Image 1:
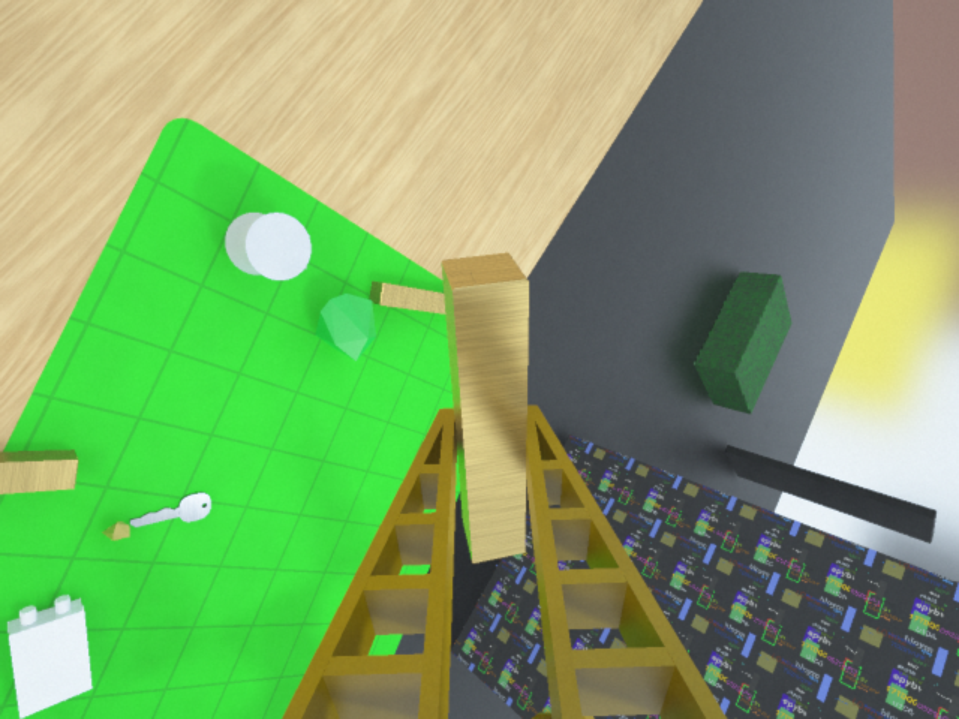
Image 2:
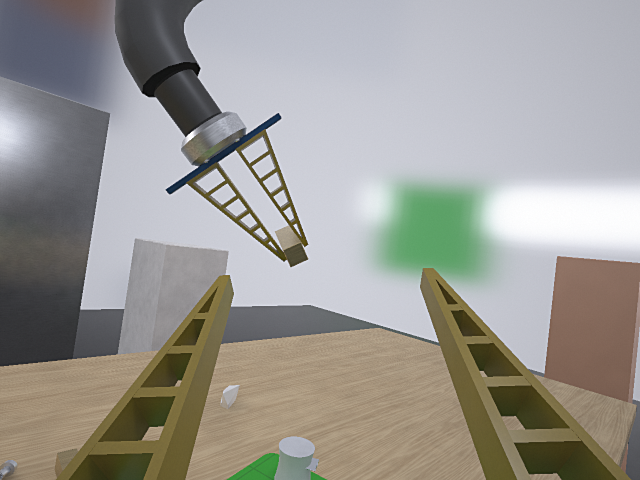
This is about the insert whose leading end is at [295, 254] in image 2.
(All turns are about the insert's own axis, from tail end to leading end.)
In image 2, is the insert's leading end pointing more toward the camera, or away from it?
Toward
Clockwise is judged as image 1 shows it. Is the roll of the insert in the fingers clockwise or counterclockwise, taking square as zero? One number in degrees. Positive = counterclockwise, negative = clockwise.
11
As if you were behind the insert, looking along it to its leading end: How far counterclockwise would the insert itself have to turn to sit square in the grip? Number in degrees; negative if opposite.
-11
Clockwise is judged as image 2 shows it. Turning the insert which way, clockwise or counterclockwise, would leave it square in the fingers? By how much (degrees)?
11° counterclockwise
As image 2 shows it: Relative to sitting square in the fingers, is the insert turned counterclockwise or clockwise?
Clockwise
